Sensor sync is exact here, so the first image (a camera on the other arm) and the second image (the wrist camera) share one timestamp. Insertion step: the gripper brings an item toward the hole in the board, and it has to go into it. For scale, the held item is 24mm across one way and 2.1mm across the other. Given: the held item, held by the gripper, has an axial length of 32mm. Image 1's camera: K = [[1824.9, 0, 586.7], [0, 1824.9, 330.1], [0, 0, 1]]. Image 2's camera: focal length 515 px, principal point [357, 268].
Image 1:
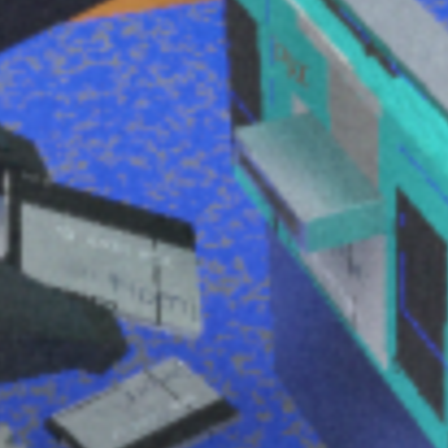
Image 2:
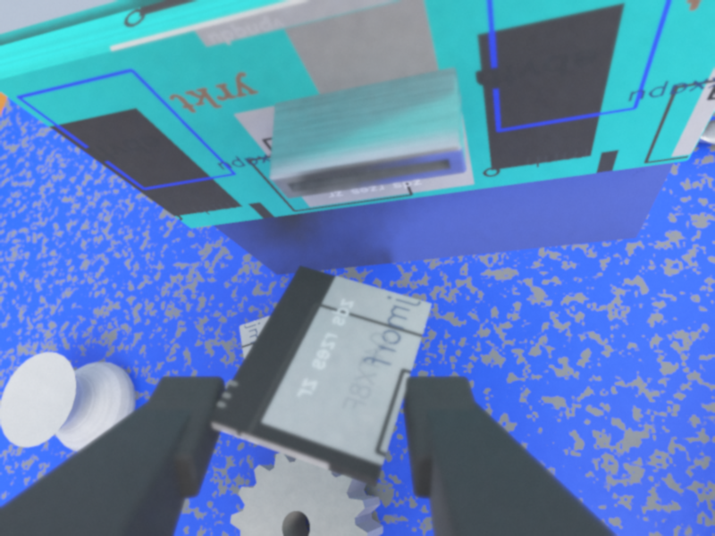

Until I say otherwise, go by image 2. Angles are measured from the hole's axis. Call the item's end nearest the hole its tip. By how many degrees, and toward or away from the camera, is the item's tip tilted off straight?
25 degrees, away from the camera.
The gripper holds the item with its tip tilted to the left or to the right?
The tip is tilted to the right.
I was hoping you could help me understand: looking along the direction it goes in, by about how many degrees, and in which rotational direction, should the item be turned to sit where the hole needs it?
17° counterclockwise
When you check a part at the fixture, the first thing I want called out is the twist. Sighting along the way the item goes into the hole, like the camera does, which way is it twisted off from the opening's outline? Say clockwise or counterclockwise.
clockwise
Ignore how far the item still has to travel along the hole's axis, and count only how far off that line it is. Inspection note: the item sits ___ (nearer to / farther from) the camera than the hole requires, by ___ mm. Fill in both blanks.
Farther from, 19 mm
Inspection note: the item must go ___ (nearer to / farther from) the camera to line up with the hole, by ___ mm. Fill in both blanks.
Nearer to, 19 mm
